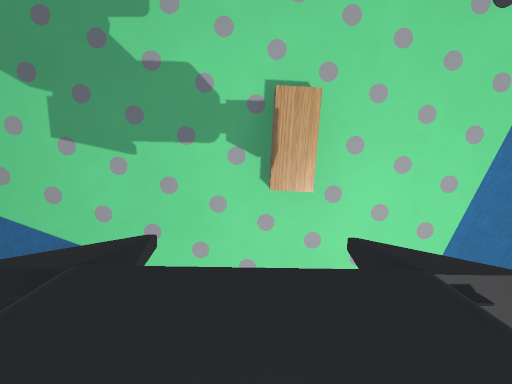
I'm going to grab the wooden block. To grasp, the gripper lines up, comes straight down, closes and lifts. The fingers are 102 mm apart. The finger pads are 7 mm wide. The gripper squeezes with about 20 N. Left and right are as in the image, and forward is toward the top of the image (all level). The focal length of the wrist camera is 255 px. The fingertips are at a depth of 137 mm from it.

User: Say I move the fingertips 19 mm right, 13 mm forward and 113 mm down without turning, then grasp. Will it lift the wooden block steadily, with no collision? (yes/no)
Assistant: no

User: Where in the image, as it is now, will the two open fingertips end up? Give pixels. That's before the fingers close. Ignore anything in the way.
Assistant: (220, 186) and (325, 188)
